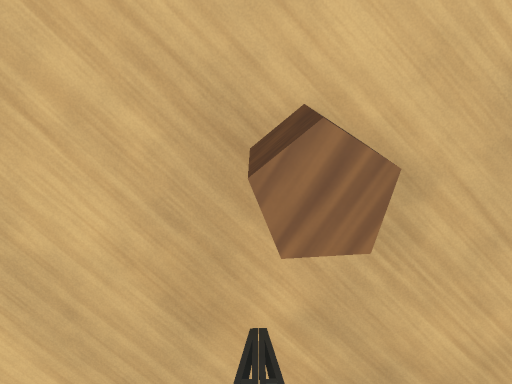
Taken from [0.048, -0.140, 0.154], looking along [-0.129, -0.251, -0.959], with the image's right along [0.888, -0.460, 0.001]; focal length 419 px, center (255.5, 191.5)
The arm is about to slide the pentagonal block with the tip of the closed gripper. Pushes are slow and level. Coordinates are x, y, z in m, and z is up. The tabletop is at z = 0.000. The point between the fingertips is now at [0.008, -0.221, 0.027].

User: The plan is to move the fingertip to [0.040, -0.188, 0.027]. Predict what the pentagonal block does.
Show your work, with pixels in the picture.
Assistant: The push goes from [258, 337] to [303, 219].
In the picture, it goes mostly up.
The center of mass is at [314, 177]. Projected to the push's height, it's at [316, 181].
The push's line passes through the center of mass.
Pushing up, through the center of mass, slides it with almost no turn.
Answer: It slides along with almost no turn.

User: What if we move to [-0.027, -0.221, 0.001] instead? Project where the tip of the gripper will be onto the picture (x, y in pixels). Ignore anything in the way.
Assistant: [187, 331]

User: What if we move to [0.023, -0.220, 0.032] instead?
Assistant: [298, 326]

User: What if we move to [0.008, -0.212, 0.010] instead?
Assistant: [248, 293]
